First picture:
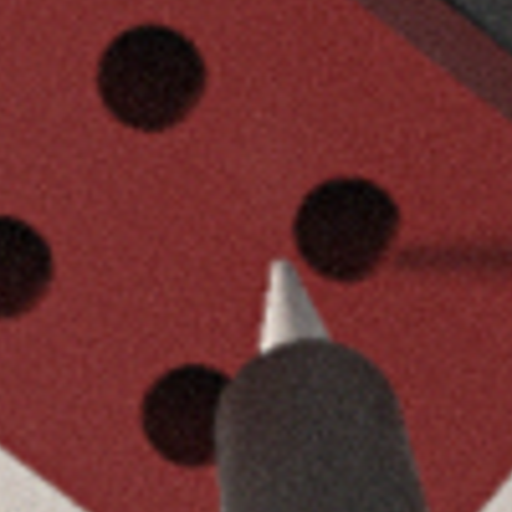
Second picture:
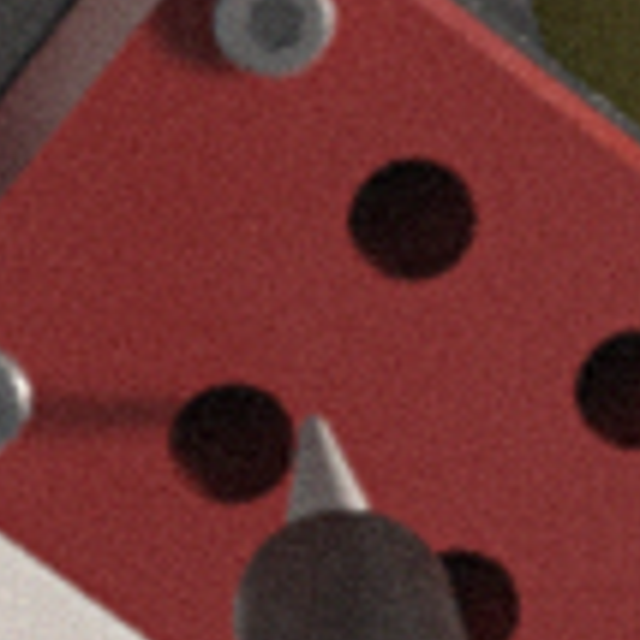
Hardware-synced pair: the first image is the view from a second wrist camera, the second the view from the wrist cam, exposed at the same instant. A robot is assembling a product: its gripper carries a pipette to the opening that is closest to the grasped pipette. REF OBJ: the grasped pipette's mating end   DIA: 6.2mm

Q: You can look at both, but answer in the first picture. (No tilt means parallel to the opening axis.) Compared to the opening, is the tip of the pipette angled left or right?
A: Left.
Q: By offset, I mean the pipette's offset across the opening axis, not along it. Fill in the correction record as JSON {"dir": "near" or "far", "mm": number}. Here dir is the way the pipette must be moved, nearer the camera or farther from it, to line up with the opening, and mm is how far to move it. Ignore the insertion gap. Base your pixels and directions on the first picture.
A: {"dir": "near", "mm": 1.6}
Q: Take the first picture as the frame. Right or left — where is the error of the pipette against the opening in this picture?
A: Left
